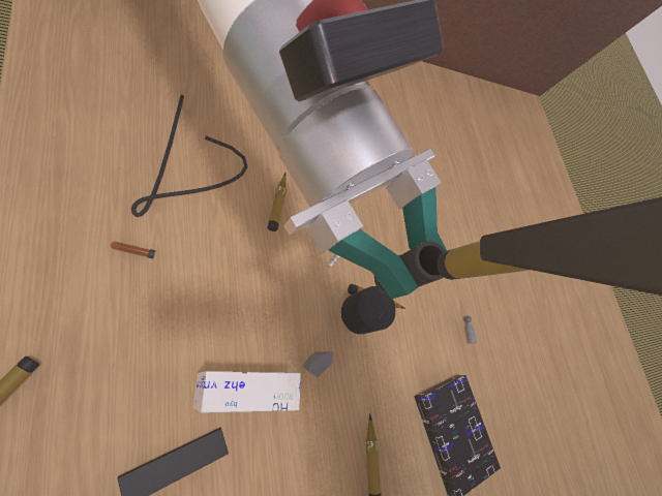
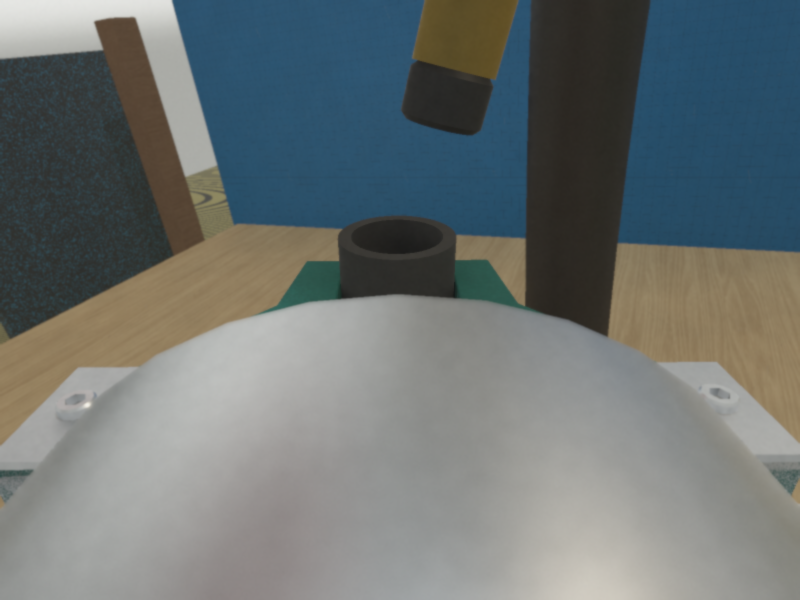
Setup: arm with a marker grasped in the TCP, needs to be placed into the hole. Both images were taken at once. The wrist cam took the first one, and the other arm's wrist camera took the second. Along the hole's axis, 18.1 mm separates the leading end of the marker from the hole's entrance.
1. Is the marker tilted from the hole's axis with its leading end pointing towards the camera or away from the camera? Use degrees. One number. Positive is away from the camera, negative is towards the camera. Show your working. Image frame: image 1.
Leading end at (449, 265)
20 mm back along its center line: (473, 260)
If it were straight, that would be at (479, 253)
The difference has a component of 8.0 px towards the camera
At about 1.81 px/mm, that's 8.0 / 1.81 = 4.4 mm
Its rear end leans asin(4.4 / 20) = 13° that way, so its leading end points away from the camera
Answer: +13
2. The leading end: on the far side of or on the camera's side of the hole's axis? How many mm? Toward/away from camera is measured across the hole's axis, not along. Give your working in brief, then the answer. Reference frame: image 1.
Image 1: leading end at (449, 265), hole at (432, 260)
Image 2: leading end at (439, 125), hole at (397, 235)
Let g be the gap along the axis, d the offset away from image 1's camera, and s the offset downward in image 1
s ≈ 5.6 mm
In image 1 it looks 6.0 mm out along the axis: 0.62 g + 0.78 d - 0.02 s = 6.0
In image 2 it looks 18.5 mm out along the axis: 0.93 g + 0.06 d + 0.36 s = 18.5
Solving: g = 18.1 mm, d = -6.6 mm
Answer: 6.6 mm to the camera's side
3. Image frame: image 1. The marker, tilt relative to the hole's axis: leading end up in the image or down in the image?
up
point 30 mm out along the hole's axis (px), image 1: (471, 242)
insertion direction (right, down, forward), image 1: [-0.32, 0.30, 0.90]
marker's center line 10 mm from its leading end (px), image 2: (455, 62)
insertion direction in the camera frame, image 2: [0.01, 0.88, 0.48]
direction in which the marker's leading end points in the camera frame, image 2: [-0.23, 0.87, 0.43]
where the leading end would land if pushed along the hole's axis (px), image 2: (436, 226)
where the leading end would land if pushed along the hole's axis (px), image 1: (428, 274)
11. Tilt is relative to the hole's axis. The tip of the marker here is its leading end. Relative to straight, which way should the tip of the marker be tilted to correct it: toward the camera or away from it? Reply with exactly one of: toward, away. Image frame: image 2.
away
